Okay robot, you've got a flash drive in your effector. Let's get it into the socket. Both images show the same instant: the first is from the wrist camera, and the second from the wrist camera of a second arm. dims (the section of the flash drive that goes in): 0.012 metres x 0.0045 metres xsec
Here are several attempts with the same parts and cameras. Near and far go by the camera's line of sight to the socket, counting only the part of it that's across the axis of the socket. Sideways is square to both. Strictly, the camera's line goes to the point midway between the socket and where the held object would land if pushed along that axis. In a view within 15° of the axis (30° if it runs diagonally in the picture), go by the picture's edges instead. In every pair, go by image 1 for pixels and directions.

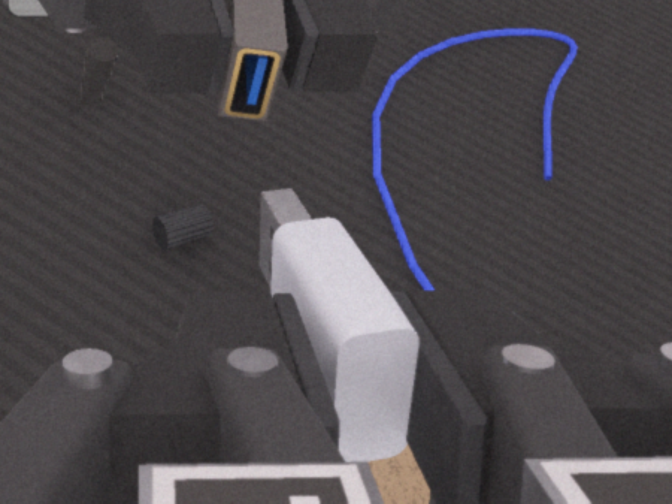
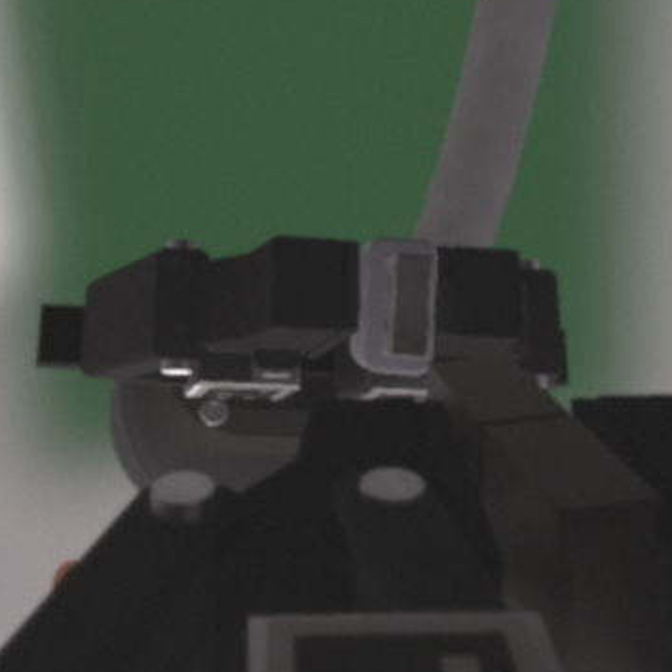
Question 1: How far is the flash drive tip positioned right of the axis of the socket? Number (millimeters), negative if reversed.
2.2
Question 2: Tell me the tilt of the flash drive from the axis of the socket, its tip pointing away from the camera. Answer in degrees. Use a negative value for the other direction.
17
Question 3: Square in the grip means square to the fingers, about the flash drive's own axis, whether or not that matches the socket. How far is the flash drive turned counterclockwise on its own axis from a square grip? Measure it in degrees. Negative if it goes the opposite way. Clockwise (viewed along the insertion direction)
1
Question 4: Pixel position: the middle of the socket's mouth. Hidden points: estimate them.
(251, 84)
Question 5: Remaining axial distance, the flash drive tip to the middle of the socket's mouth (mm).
25.1 mm

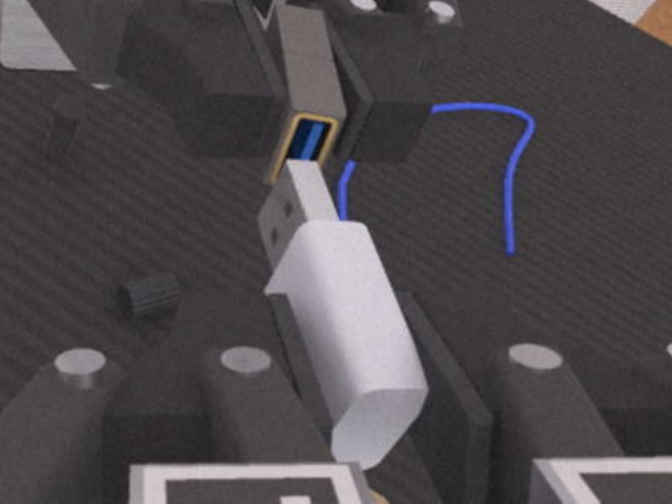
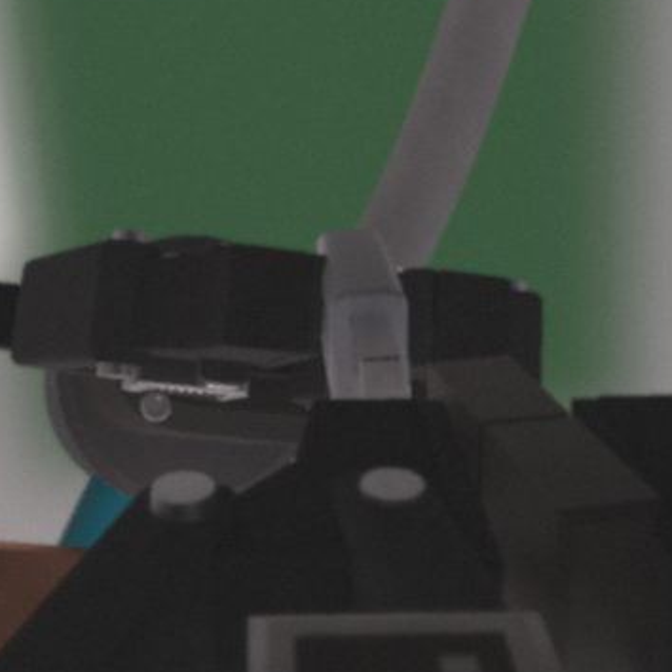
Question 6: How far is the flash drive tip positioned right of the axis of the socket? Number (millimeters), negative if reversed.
-3.2
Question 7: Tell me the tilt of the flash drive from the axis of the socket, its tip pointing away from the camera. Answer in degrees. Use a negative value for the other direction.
-7
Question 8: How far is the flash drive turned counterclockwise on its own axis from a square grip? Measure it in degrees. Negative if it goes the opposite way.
-15
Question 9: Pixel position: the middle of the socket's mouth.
(303, 152)
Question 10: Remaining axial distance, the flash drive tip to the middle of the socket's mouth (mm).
11.4 mm

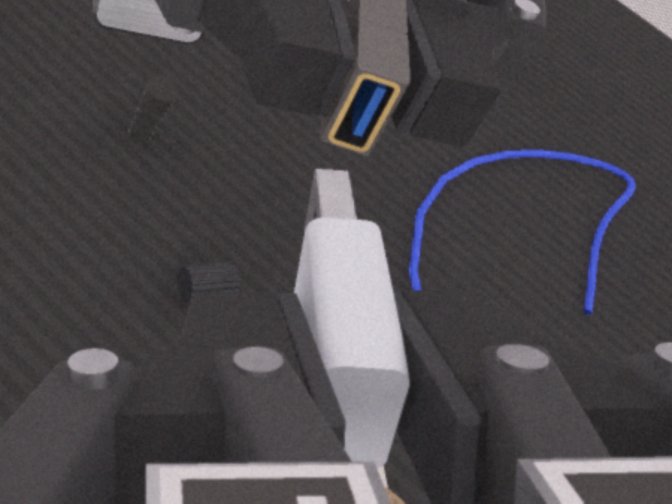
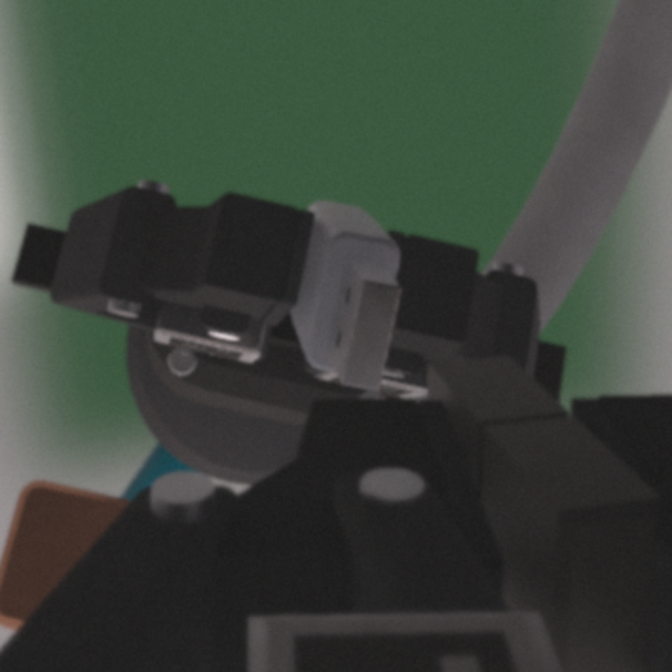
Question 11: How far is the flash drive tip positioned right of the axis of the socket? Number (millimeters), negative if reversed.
-4.8
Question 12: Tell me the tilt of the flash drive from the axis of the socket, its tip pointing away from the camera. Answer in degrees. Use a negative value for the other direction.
2
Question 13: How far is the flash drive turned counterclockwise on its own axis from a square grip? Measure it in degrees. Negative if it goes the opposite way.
-2
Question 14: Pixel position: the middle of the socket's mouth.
(363, 113)
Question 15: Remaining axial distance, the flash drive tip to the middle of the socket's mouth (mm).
18.1 mm

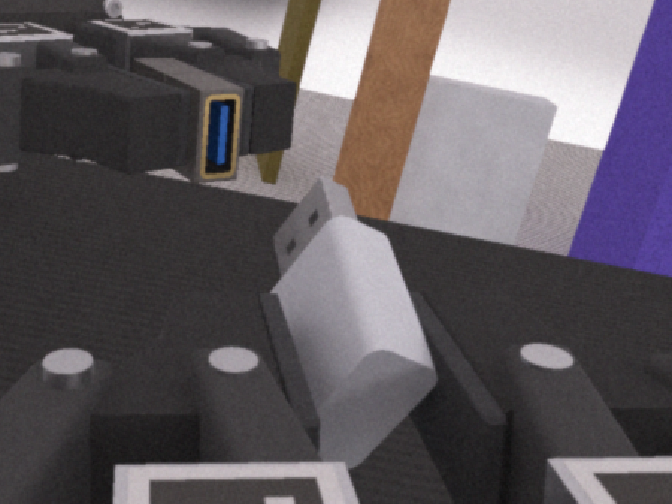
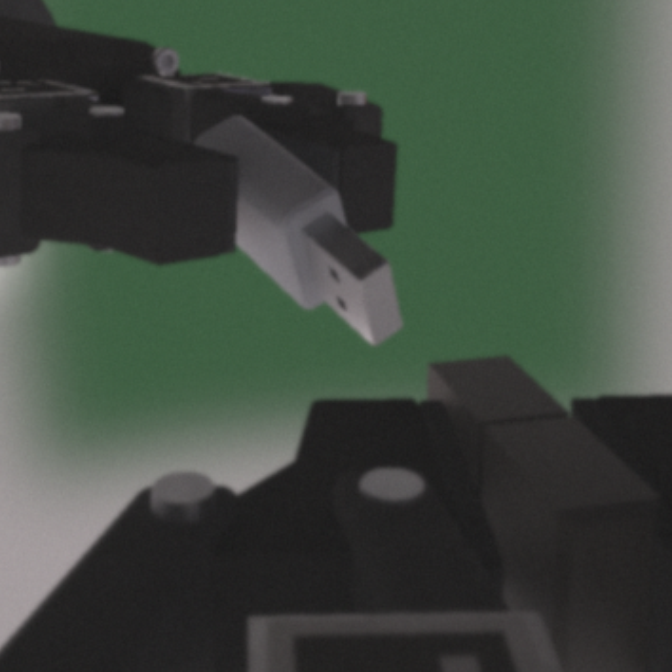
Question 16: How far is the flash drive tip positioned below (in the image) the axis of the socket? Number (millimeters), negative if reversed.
3.3
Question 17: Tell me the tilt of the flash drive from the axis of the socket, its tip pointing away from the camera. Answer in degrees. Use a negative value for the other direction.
12
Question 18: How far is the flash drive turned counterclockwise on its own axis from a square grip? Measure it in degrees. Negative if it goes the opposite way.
-29
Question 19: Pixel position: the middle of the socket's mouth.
(220, 136)
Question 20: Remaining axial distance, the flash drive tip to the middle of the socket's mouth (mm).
26.1 mm

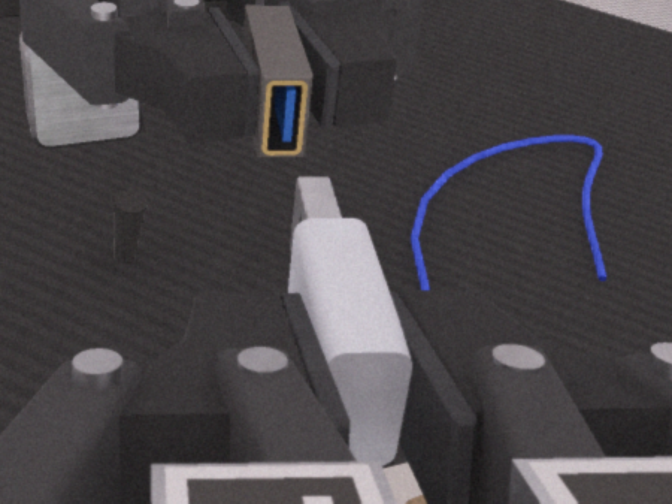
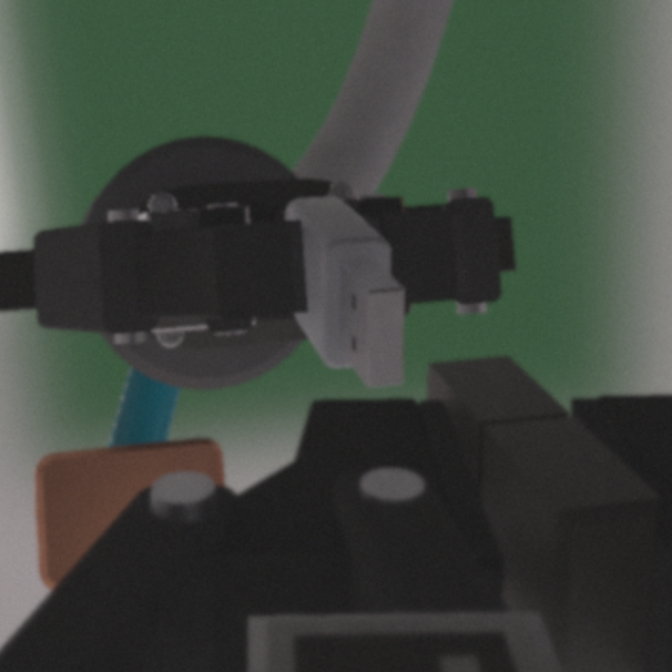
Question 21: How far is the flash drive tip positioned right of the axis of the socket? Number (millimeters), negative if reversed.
0.0
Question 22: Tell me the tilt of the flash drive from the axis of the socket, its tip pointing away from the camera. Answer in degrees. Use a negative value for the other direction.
0
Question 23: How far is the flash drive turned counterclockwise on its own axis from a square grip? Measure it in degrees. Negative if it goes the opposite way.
0
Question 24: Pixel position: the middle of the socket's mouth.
(284, 118)
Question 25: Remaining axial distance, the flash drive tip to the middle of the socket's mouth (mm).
24.9 mm
